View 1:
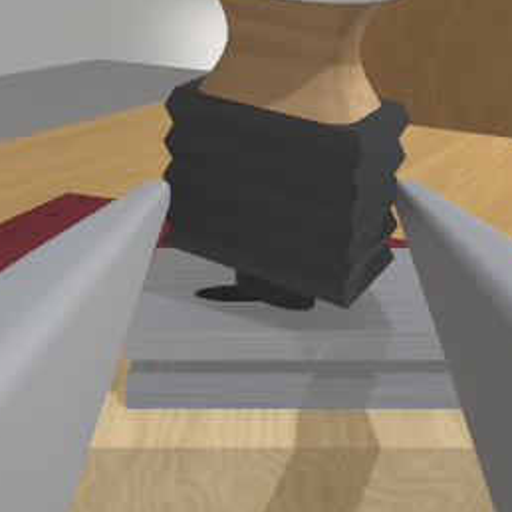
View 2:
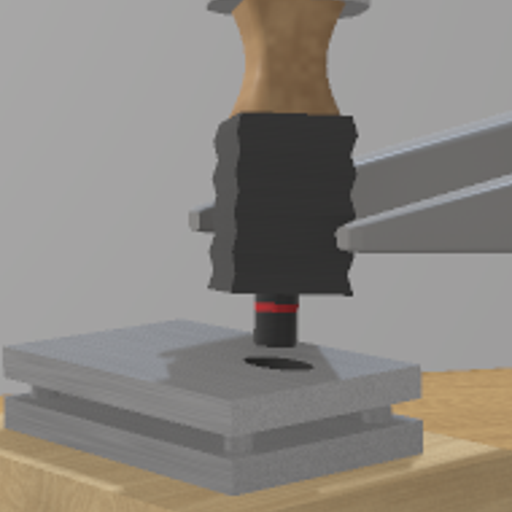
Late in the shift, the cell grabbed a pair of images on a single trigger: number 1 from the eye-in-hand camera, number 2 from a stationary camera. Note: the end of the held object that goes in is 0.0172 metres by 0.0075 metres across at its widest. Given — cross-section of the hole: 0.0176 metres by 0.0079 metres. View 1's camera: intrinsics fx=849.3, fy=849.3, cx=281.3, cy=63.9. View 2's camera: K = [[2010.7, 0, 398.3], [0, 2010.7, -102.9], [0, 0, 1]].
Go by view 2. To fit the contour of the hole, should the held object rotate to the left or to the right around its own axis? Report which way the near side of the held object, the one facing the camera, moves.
Right
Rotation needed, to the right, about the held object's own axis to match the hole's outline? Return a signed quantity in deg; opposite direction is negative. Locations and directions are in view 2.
29
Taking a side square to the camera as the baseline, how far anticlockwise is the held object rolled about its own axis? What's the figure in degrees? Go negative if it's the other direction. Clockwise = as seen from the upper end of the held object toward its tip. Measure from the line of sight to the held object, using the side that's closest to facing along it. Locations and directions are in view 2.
8
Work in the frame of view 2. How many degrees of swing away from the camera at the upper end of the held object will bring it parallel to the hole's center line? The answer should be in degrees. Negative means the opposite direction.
-7
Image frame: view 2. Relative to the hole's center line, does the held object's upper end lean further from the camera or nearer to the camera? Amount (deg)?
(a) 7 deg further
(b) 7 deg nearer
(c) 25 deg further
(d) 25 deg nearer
a
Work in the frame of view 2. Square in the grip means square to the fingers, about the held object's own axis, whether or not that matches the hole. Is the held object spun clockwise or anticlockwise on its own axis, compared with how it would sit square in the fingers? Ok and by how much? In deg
Clockwise, 29 deg
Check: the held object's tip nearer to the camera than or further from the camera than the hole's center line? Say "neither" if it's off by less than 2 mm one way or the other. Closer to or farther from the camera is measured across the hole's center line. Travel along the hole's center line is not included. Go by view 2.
Further
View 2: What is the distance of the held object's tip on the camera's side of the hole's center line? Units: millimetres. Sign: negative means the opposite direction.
-8
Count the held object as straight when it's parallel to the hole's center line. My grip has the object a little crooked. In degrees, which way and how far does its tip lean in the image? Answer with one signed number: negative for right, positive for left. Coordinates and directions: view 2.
4°
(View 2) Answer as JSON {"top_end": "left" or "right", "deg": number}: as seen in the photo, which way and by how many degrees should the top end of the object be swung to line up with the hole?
{"top_end": "left", "deg": 4}
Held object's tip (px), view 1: (274, 294)
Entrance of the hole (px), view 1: (239, 293)
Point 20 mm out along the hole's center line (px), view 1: (238, 194)
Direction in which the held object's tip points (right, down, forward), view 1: [-0.07, 0.96, 0.28]
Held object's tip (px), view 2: (275, 345)
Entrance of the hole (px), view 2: (278, 363)
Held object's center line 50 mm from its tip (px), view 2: (285, 64)
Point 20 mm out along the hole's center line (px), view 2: (275, 247)
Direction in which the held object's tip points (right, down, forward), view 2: [-0.03, 0.98, -0.18]
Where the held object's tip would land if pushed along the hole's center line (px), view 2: (275, 355)
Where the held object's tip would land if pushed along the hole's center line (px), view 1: (274, 303)
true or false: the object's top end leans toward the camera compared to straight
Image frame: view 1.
true
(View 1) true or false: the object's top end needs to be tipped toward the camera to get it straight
false
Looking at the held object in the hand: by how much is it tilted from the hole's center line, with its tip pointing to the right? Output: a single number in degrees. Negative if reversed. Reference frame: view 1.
-4
